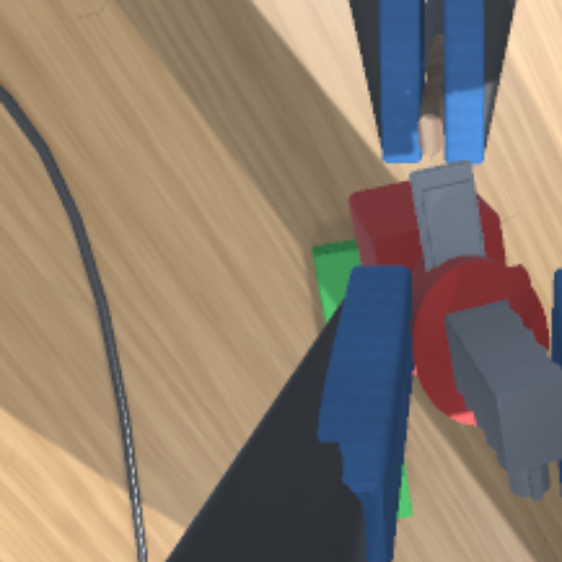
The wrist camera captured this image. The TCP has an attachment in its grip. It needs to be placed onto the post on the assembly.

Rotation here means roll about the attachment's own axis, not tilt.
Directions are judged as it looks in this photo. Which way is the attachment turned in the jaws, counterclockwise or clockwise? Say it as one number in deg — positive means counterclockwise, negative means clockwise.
9
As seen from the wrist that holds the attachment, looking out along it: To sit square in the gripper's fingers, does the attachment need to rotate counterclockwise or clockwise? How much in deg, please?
clockwise, 9 degrees
